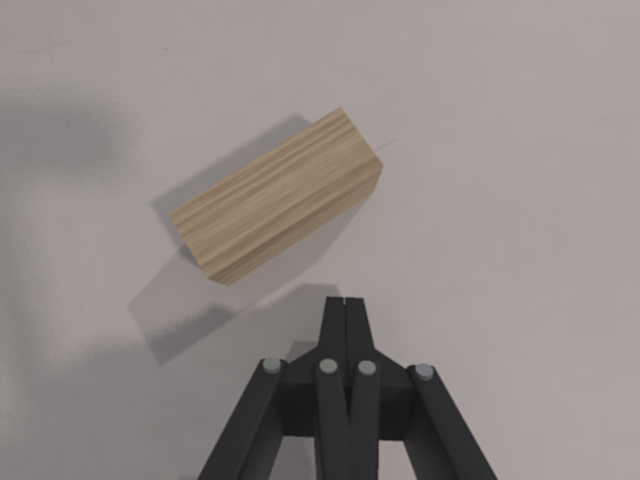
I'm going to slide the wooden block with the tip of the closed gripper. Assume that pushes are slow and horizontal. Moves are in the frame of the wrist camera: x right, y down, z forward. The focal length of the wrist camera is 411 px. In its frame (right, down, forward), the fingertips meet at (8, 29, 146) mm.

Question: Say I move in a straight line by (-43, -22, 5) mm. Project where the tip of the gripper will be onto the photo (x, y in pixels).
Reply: (225, 258)

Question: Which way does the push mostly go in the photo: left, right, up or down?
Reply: left

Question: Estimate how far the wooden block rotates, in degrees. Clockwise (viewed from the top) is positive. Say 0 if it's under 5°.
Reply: 23

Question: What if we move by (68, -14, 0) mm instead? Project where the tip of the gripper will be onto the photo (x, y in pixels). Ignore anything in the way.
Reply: (536, 283)

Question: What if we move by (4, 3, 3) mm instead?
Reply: (354, 330)
